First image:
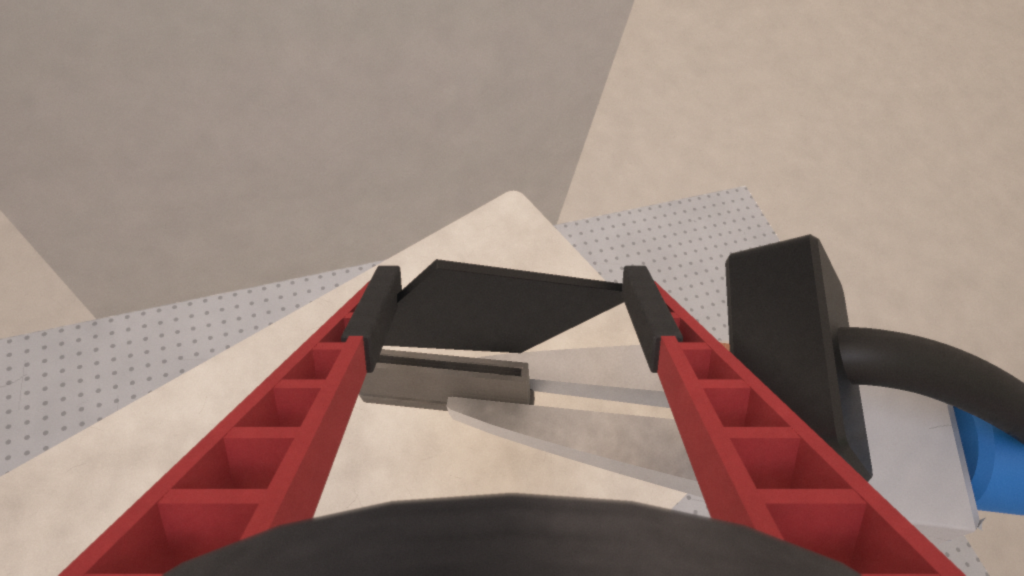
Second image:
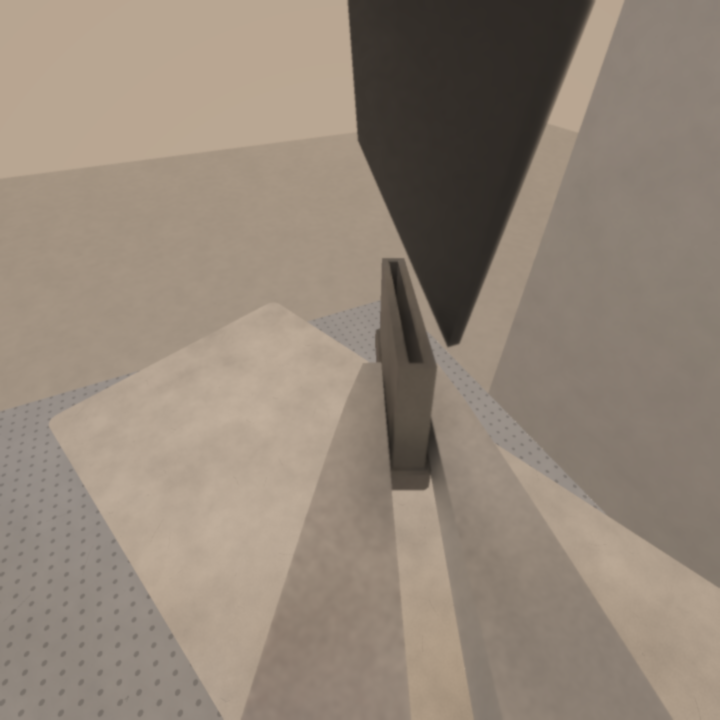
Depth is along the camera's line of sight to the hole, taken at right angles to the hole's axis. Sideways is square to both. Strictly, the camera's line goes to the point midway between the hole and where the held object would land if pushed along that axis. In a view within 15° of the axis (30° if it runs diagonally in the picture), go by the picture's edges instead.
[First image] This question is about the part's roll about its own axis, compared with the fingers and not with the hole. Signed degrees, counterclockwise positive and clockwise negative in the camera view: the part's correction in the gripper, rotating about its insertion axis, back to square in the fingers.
-6°
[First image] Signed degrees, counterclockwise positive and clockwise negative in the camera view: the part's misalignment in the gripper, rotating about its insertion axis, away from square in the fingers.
6°
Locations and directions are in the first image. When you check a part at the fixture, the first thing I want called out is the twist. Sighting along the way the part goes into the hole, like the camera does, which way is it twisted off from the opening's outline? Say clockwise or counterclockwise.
counterclockwise
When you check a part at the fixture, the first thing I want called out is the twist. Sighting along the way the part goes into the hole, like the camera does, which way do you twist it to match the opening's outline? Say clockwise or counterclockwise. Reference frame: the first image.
clockwise
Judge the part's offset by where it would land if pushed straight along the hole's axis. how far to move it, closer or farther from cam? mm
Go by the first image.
farther, 4 mm
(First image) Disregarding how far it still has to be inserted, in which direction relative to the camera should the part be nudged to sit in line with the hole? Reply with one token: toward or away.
away
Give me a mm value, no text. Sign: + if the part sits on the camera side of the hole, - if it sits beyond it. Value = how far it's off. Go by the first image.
4
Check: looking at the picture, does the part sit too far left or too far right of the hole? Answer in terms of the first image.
Too far right
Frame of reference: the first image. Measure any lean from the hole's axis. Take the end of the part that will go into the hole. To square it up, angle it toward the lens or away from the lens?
Toward the lens
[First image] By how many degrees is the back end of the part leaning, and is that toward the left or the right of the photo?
28°, toward the right.
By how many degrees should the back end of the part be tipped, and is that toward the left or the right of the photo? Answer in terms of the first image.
28°, toward the left.
